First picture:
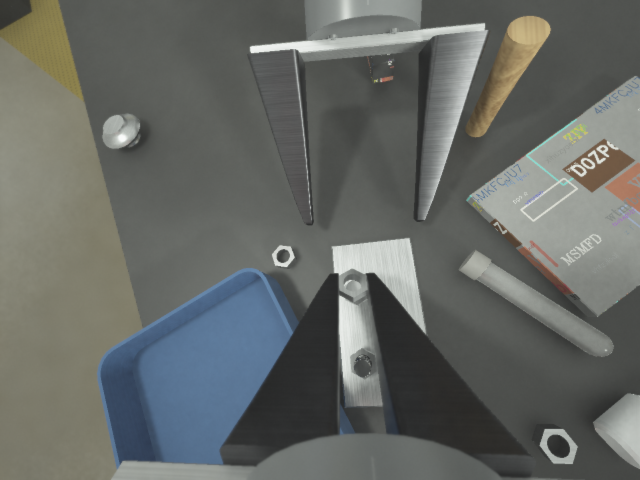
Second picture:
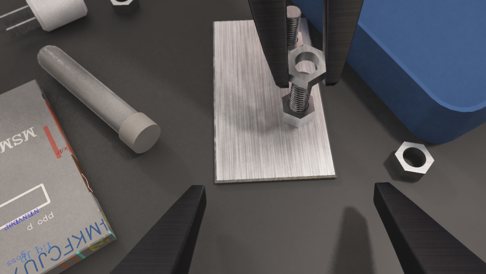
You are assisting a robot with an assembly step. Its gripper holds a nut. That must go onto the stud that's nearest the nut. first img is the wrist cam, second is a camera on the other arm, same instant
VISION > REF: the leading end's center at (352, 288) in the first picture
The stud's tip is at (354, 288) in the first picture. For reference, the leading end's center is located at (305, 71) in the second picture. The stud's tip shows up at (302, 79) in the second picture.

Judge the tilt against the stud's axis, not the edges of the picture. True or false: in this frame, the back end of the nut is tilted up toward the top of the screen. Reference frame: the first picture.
True

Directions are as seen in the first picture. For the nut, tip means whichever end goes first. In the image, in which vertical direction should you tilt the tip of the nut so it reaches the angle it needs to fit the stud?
Up

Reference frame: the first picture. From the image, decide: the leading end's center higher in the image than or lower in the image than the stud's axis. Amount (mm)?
0.7 mm lower

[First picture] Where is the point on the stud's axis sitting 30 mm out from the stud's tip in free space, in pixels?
(350, 280)

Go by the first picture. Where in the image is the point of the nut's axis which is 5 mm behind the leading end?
(352, 284)

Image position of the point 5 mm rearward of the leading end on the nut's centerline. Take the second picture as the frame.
(306, 66)

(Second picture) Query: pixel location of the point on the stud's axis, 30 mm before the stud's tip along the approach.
(312, 31)

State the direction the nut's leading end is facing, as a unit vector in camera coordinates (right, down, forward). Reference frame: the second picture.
[0.10, 0.27, 0.96]

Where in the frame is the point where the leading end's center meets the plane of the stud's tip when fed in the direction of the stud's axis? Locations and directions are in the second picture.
(304, 78)

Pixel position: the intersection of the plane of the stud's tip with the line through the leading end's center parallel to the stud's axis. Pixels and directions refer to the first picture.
(353, 289)

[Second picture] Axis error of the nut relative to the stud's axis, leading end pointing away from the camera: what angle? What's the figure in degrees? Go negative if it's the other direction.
16
